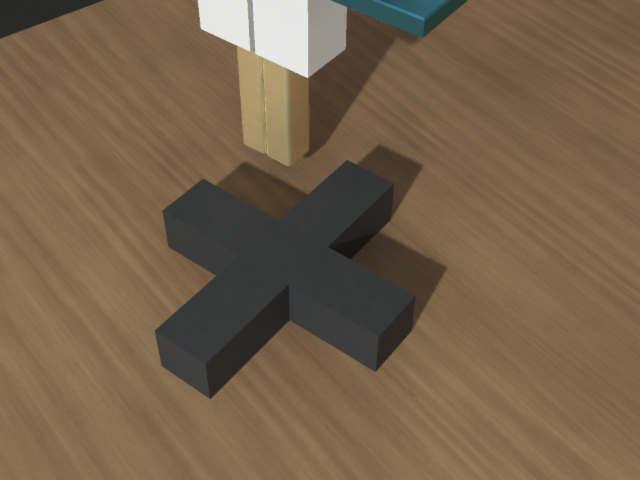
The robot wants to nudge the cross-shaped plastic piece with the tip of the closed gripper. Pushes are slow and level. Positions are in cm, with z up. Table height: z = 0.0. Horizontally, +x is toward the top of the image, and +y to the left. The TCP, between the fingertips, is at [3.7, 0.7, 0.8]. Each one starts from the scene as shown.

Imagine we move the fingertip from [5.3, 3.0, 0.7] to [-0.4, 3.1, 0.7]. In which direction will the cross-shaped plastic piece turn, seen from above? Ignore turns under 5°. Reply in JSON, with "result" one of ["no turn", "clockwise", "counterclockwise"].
{"result": "counterclockwise"}

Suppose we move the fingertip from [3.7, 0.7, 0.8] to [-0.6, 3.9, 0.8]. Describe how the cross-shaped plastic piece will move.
It slides, and turns counterclockwise by about 25° (seen from above).

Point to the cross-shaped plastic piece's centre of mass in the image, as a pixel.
[284, 269]

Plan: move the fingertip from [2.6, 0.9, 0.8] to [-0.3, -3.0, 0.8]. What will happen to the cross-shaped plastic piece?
It slides, and turns clockwise by about 35° (seen from above).

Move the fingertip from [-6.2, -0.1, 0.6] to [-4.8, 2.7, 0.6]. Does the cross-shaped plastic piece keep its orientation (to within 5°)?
No.

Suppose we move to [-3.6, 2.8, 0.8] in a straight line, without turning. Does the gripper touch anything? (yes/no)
yes

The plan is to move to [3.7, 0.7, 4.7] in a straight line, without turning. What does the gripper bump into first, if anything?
Nothing

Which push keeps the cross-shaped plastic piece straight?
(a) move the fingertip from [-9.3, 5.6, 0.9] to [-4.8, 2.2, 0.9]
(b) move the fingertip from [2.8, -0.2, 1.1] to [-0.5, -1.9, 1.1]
(a)

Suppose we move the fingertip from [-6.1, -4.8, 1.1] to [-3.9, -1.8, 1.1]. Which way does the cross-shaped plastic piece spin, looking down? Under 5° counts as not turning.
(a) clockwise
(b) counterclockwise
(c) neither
c

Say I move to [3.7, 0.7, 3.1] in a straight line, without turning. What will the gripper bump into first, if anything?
Nothing
